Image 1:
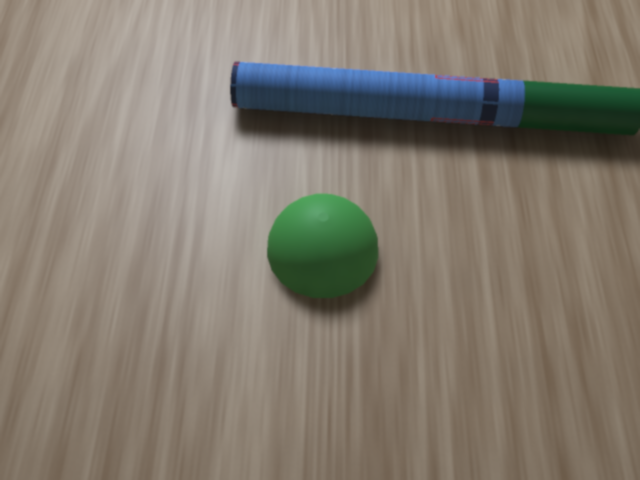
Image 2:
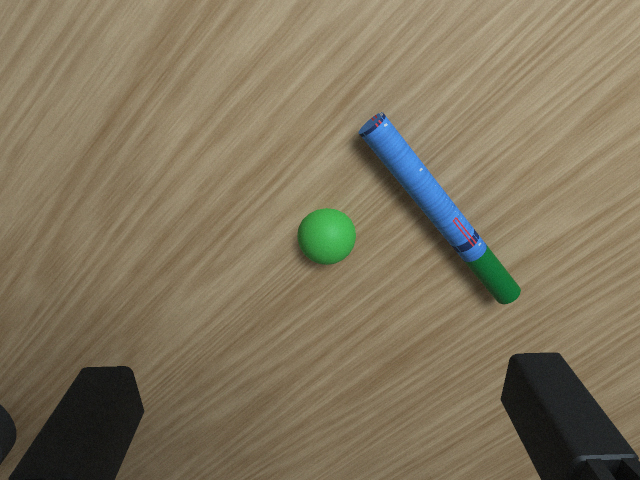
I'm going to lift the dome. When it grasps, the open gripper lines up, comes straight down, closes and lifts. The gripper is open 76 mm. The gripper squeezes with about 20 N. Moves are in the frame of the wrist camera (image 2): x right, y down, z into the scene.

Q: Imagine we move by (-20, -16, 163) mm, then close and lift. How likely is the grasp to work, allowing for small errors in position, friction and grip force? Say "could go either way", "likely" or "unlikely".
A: unlikely

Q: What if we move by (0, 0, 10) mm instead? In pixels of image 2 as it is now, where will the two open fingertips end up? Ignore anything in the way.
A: (158, 374) and (484, 363)

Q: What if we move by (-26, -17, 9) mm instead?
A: (42, 303) and (372, 293)

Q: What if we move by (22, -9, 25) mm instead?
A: (262, 321) and (546, 312)

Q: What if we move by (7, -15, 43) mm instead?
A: (221, 292) and (468, 284)

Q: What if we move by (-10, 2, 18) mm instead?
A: (128, 372) and (432, 362)
